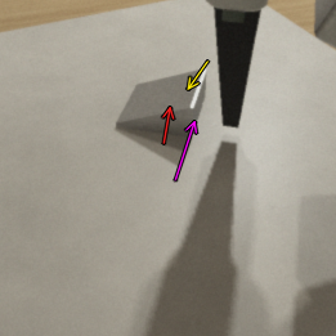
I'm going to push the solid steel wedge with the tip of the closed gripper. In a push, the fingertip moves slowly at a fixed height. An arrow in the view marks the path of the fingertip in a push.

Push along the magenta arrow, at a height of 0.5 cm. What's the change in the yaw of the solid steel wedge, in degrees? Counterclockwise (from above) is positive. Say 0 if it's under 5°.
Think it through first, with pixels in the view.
The push goes from (175, 180) to (194, 121).
In the view, it goes mostly up.
The center of mass is at (172, 102). Projected to the push's height, it's at (171, 106).
The push's line passes right of the center of mass.
Pushing up, right of the center of mass, turns it counterclockwise.
Answer: 25
